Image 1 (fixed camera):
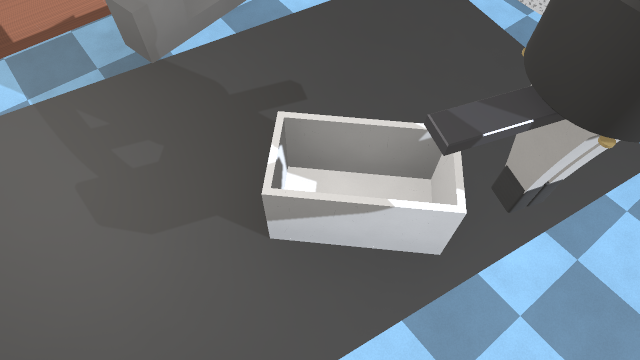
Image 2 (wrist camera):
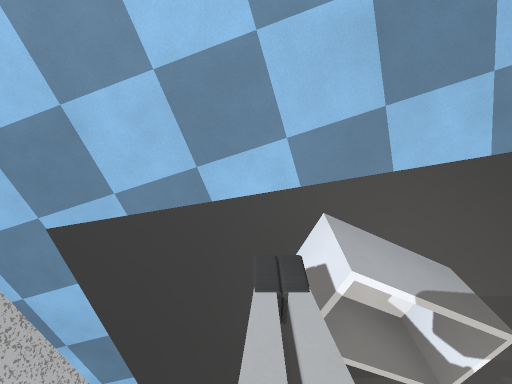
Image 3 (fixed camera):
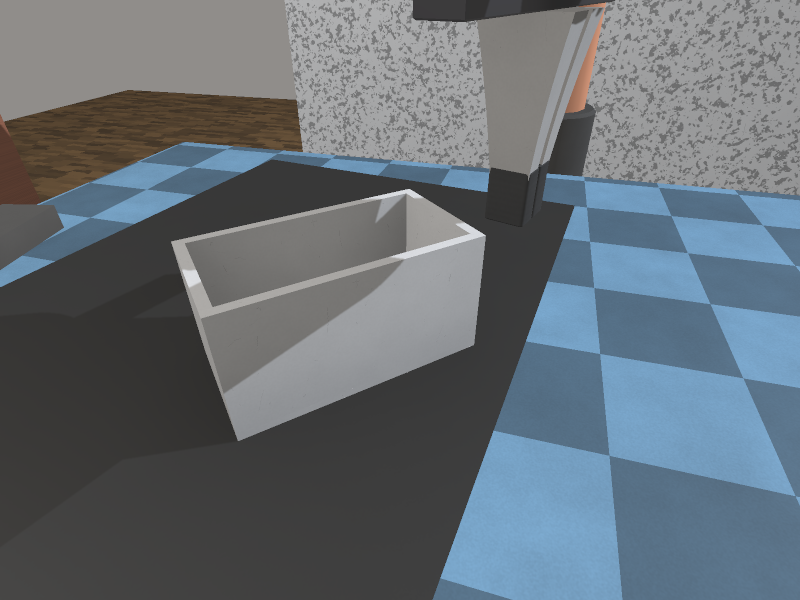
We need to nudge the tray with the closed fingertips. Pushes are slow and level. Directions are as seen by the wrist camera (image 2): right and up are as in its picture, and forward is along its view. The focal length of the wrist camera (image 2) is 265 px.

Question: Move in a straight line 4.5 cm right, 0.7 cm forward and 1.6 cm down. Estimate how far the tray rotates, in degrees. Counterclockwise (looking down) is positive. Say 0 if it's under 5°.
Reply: -10

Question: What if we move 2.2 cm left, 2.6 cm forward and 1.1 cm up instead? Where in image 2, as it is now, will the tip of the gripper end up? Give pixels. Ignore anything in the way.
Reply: [233, 236]

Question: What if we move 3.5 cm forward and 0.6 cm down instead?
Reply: [272, 262]

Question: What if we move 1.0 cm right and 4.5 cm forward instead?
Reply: [287, 248]

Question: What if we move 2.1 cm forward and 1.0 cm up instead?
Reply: [273, 238]

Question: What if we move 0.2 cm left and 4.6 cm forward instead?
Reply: [268, 248]

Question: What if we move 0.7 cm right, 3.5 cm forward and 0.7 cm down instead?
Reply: [283, 264]
